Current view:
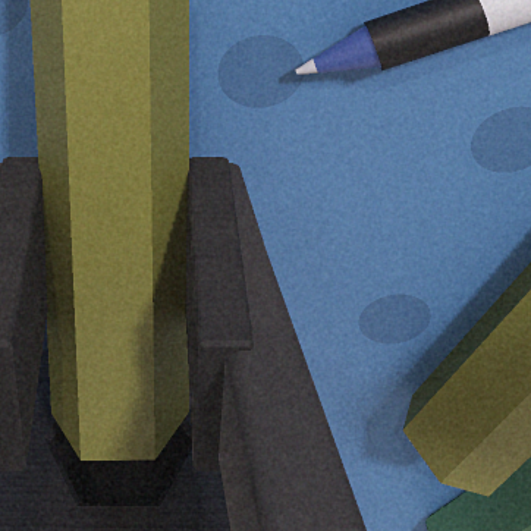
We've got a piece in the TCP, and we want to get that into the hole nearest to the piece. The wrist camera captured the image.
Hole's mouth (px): (120,437)
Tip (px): (120,415)
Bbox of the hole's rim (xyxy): [54, 383, 187, 499]
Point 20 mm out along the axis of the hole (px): (118,358)
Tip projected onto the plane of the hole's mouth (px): (120,437)

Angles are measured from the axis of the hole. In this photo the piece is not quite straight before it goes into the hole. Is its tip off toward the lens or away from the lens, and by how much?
Toward the lens, 14°

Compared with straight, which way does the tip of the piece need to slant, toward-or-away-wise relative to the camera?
Away from the camera
